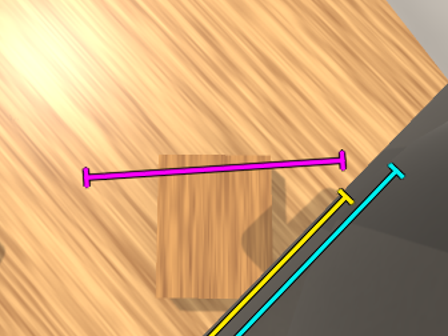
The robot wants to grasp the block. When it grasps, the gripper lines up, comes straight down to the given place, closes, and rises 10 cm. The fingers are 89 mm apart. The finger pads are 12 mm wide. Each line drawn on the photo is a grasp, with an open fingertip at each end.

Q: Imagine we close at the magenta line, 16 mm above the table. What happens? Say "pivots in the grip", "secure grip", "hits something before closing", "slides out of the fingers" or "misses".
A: secure grip
